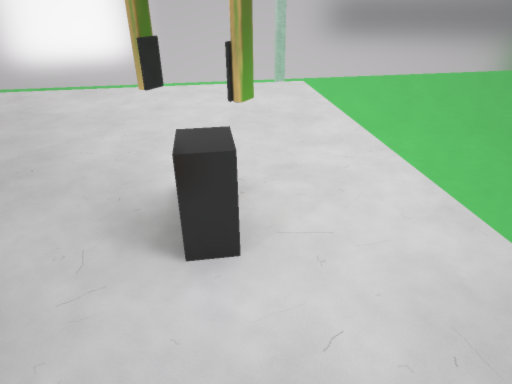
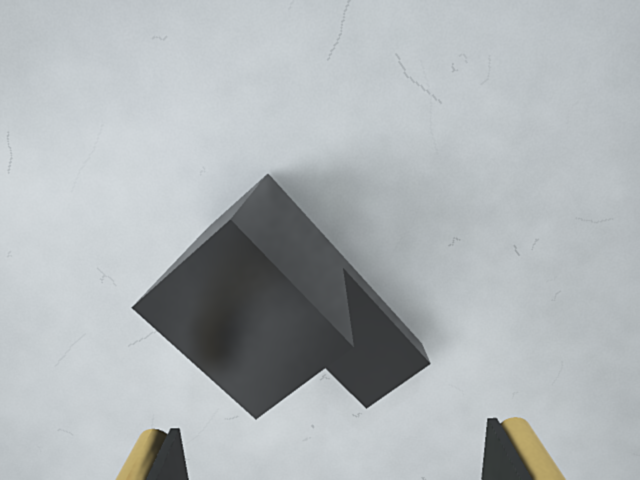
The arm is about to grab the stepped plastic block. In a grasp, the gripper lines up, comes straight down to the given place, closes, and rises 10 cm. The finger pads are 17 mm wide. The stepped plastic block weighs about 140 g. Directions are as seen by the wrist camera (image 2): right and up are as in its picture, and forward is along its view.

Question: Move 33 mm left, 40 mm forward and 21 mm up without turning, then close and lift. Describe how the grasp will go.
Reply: A finger hits the stepped plastic block on the way in.
